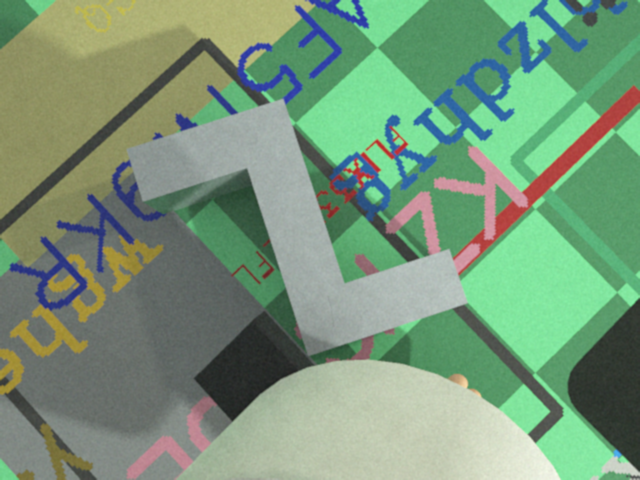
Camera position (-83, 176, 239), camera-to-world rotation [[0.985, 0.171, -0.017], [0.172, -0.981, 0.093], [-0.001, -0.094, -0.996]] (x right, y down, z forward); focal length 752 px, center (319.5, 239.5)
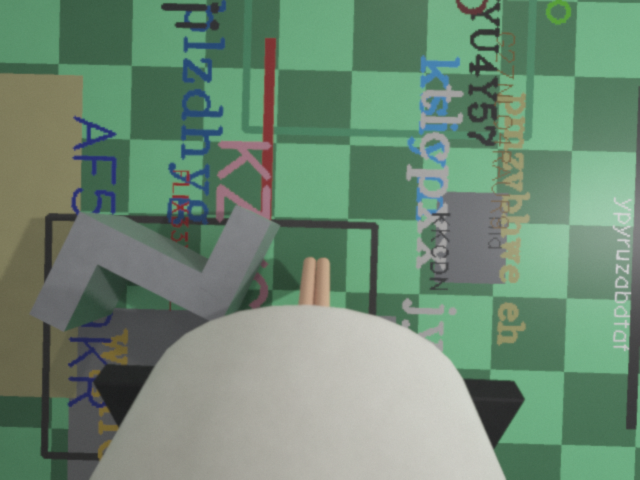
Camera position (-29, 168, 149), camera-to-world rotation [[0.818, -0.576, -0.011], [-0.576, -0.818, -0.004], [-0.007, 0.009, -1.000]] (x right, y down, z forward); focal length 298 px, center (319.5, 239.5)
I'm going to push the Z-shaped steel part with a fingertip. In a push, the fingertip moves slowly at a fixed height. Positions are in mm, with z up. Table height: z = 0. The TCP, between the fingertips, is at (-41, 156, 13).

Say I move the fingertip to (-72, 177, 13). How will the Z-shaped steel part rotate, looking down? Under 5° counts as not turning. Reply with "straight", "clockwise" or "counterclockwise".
straight

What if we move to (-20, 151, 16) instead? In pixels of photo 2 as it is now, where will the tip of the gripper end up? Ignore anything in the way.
(360, 257)

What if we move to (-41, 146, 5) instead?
(328, 288)
